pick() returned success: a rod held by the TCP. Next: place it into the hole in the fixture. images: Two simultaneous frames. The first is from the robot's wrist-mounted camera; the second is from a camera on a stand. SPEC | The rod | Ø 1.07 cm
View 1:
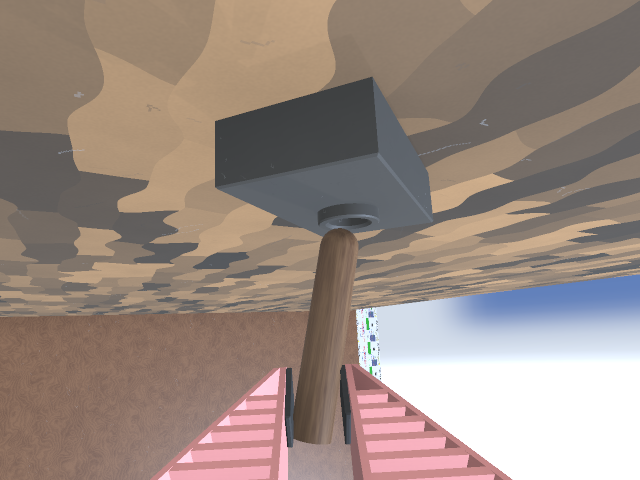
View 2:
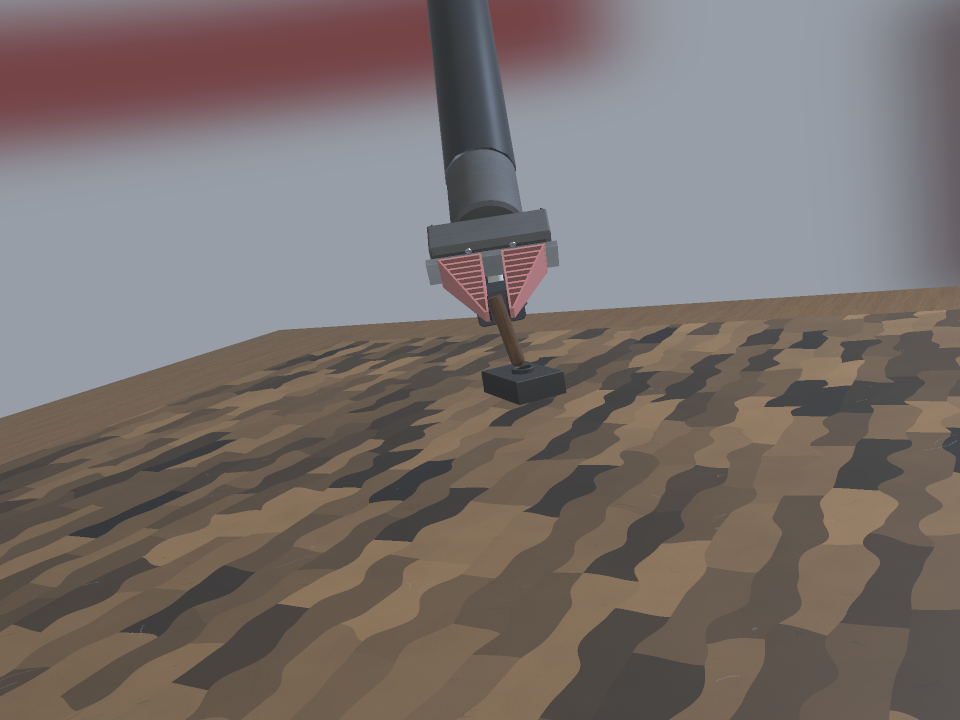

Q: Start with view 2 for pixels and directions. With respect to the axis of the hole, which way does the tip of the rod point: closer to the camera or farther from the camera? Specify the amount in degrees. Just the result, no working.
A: 0°
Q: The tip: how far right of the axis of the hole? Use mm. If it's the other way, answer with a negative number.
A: -1.9
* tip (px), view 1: (342, 229)
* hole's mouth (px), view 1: (348, 224)
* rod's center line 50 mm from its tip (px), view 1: (313, 418)
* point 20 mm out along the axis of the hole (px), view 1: (353, 296)
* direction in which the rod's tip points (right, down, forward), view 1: [0.16, -0.96, 0.22]
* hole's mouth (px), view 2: (522, 367)
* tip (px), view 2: (519, 365)
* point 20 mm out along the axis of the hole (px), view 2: (518, 340)
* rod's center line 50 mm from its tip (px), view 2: (496, 302)
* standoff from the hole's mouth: 1.3 mm
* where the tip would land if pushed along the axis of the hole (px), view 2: (520, 367)
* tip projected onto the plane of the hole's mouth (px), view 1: (341, 224)
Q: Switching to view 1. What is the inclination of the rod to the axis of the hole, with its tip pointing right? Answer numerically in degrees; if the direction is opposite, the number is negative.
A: 12
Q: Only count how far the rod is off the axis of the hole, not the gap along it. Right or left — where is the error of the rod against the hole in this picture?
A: Left
